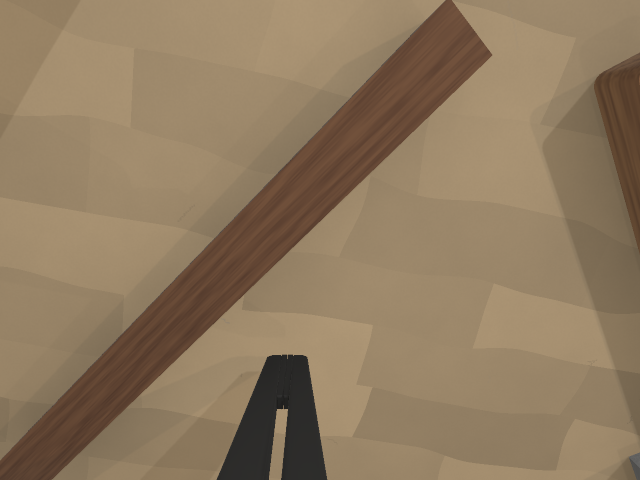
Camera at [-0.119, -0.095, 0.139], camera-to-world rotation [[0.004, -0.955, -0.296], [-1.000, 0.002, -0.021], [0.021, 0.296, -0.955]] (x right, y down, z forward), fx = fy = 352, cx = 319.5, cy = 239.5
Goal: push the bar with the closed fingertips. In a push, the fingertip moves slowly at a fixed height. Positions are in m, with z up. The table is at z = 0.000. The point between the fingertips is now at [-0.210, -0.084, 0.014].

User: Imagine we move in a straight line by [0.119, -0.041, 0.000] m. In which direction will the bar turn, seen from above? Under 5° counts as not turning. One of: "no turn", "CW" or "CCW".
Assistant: CCW
